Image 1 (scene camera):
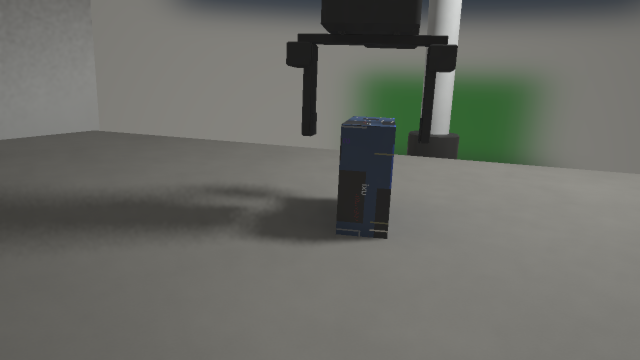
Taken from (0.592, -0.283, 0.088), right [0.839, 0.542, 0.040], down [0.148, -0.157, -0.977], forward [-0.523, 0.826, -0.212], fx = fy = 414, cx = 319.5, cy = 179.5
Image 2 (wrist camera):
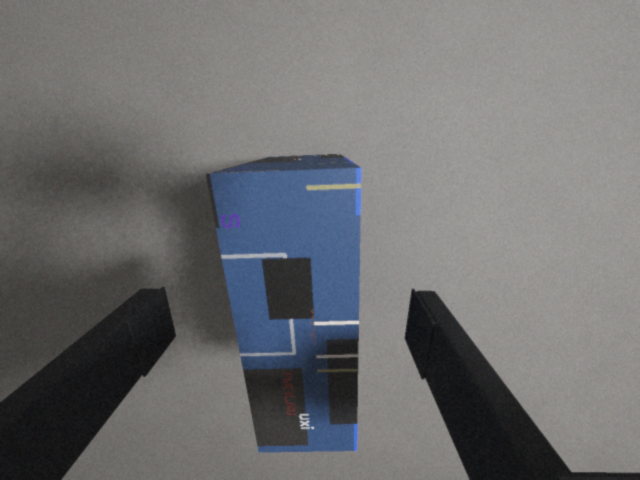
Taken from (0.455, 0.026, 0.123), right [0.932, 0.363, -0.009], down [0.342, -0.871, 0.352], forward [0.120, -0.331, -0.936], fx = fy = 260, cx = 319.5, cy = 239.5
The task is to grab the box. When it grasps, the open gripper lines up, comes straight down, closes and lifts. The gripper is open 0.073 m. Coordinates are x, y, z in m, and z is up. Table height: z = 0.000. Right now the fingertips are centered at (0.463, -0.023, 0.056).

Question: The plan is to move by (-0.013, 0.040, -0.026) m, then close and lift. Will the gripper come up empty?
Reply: No.

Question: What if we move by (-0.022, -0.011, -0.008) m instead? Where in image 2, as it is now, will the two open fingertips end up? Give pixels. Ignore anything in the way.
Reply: (114, 304) and (328, 306)
